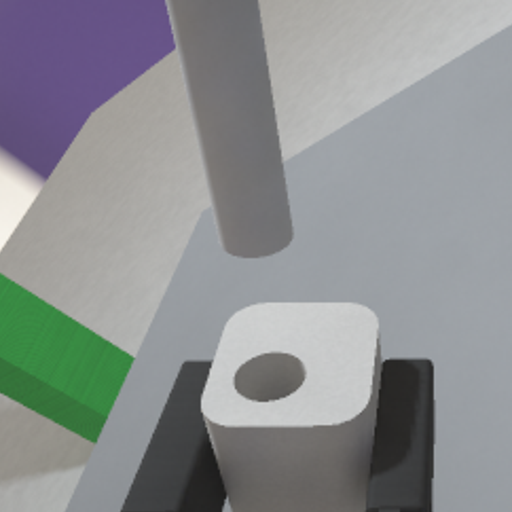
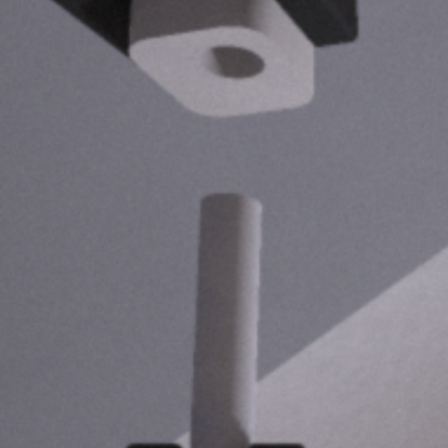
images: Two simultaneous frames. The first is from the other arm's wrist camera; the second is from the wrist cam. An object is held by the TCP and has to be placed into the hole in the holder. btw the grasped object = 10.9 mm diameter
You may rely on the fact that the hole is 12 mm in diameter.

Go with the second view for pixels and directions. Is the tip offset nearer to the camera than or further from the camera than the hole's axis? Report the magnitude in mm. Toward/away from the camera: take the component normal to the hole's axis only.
Further, 3.8 mm
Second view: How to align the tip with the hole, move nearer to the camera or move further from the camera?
Nearer
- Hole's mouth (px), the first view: (270, 376)
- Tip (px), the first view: (256, 237)
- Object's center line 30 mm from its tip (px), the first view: (221, 45)
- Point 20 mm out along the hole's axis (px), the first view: (250, 282)
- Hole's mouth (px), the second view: (232, 62)
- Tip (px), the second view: (231, 204)
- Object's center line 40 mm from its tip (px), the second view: (222, 420)
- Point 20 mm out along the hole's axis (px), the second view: (229, 165)
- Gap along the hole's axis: 26.0 mm
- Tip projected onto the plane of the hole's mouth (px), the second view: (235, 73)
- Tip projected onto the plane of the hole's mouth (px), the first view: (281, 361)
